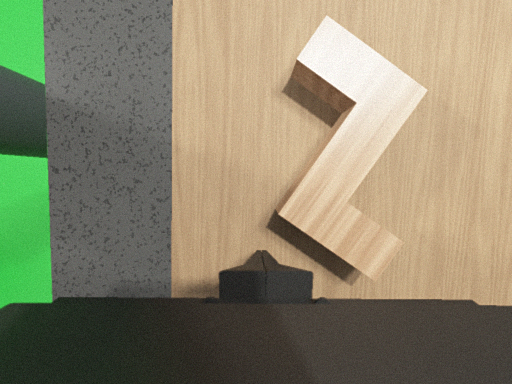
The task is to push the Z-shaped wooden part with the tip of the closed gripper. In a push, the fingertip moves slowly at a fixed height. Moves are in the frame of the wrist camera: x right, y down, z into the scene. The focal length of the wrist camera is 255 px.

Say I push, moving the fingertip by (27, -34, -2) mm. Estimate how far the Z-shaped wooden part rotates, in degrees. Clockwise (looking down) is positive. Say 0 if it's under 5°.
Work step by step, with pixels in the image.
The push goes from (261, 256) to (312, 192).
In the image, it goes mostly up.
The center of mass is at (344, 154). Projected to the push's height, it's at (340, 155).
The push's line passes through the center of mass.
Pushing up, through the center of mass, slides it with almost no turn.
Answer: 0

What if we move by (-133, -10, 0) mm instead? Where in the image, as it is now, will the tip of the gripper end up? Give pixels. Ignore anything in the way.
(13, 237)
